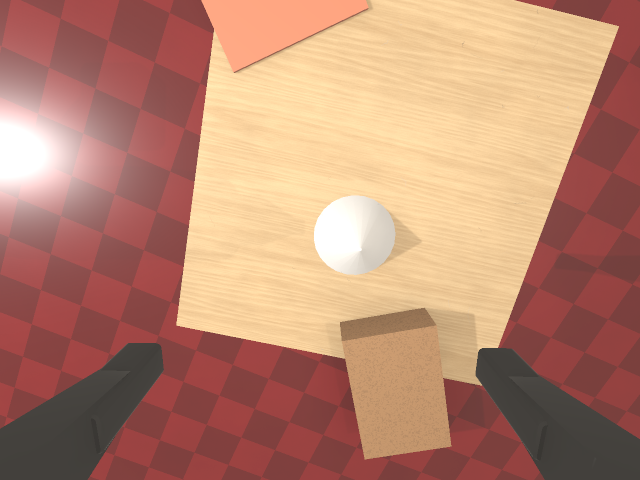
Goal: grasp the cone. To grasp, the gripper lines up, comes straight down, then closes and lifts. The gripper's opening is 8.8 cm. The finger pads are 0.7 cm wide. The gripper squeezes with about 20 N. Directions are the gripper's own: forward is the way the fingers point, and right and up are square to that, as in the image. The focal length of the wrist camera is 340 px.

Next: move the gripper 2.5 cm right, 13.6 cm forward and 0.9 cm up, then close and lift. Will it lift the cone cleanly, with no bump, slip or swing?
No.

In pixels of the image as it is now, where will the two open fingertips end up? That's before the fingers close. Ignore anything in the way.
(292, 229) and (425, 231)

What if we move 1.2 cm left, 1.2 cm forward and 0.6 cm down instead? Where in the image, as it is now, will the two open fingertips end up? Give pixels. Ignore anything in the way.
(144, 353) and (419, 357)

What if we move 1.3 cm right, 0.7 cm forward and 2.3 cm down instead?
(221, 409) and (499, 413)

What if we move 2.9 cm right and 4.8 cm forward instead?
(283, 293) and (494, 296)
